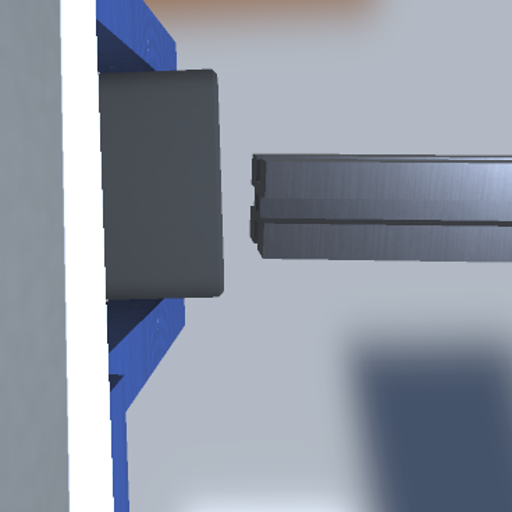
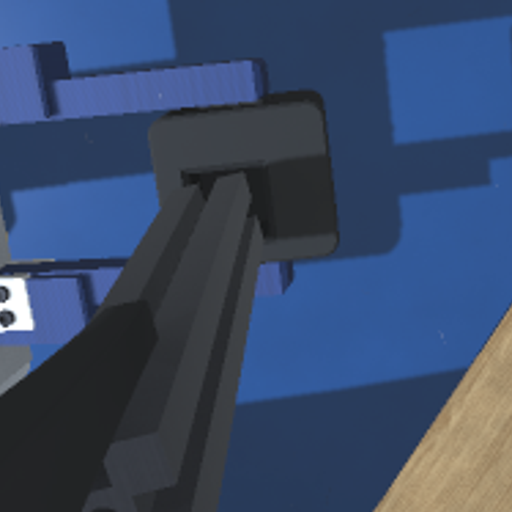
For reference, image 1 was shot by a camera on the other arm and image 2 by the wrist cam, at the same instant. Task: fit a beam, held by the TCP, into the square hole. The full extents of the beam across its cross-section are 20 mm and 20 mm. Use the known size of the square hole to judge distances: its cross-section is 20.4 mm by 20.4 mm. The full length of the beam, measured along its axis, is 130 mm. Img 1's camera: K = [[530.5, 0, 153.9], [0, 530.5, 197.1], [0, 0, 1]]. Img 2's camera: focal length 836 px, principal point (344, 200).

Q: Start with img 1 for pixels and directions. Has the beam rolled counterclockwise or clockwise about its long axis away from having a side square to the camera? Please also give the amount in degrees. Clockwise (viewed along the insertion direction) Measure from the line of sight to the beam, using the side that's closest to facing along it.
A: 9.8° counterclockwise
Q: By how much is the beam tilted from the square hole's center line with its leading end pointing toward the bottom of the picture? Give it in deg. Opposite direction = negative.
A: -2.5
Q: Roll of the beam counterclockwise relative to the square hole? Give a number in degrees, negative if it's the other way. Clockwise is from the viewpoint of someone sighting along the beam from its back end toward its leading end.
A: 8.0
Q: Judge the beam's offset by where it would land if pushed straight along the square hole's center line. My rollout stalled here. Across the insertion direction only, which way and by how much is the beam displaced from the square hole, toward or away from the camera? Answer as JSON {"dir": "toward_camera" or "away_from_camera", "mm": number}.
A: {"dir": "toward_camera", "mm": 2}
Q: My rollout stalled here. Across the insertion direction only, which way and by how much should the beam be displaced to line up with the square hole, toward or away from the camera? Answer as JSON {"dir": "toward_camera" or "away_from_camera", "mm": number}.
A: {"dir": "away_from_camera", "mm": 2}
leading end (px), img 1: (257, 202)
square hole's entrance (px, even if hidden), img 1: (214, 203)
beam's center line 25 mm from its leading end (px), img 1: (372, 203)
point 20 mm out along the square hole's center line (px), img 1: (304, 200)
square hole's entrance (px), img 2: (229, 206)
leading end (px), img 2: (218, 215)
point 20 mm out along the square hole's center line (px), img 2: (221, 224)
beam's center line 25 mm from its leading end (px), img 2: (207, 245)
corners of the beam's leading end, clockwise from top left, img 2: (171, 190), (243, 171), (264, 240), (193, 258)
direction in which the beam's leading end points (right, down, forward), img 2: [-0.04, -0.27, 0.96]
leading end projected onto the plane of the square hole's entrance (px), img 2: (222, 207)
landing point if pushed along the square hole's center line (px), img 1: (215, 203)
